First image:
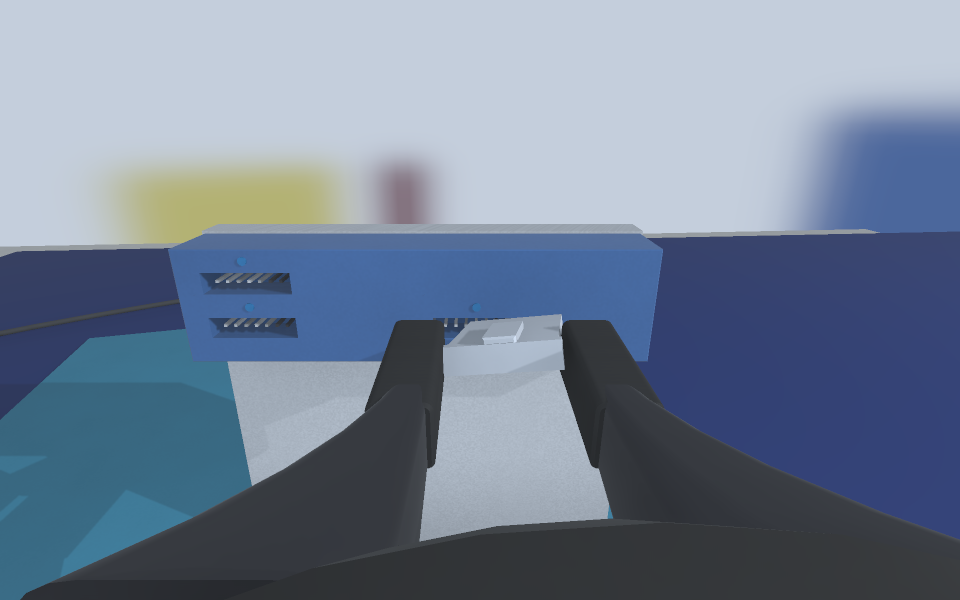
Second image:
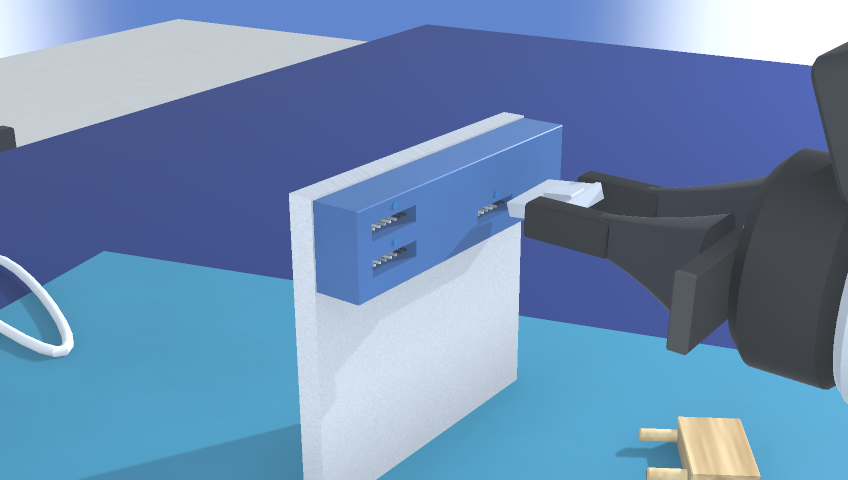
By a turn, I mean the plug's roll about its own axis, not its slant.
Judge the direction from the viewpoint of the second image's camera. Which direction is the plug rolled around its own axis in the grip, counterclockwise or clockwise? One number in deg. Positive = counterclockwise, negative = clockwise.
8
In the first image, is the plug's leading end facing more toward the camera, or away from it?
Away
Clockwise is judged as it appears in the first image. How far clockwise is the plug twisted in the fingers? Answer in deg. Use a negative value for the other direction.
-8
